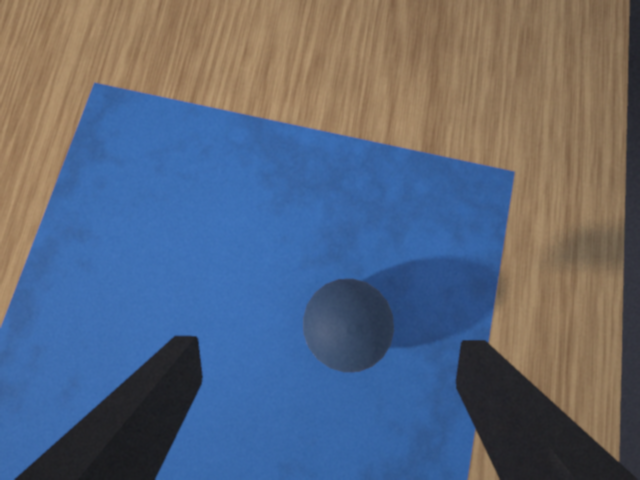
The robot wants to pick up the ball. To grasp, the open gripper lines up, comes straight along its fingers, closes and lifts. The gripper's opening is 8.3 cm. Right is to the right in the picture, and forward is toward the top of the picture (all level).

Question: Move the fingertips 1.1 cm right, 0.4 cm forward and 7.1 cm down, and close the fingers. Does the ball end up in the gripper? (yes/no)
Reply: yes

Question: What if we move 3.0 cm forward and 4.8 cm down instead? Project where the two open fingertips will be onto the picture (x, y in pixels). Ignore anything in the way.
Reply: (242, 274) and (414, 275)

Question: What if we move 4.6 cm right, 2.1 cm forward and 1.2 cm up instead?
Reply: (344, 294) and (630, 297)

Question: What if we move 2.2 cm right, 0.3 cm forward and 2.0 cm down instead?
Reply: (277, 339) and (495, 343)

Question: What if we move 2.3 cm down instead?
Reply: (223, 346) and (434, 349)

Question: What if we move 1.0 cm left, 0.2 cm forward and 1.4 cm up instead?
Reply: (146, 359) and (442, 364)

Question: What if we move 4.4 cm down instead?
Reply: (237, 338) and (419, 341)

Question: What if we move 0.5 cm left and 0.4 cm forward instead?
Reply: (187, 344) and (442, 348)
